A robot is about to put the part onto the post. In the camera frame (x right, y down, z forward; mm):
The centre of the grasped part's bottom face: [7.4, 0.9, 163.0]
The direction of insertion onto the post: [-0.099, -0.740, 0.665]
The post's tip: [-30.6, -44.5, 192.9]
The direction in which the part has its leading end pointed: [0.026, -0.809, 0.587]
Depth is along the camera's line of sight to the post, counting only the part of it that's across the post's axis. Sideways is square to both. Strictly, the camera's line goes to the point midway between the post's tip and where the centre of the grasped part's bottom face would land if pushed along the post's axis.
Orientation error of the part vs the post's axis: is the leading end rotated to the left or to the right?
right
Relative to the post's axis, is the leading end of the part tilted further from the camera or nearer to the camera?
nearer
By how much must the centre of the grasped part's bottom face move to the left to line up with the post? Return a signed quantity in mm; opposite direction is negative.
32.3
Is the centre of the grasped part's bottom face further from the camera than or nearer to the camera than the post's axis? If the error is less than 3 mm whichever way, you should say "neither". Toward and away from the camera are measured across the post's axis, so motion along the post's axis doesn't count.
further
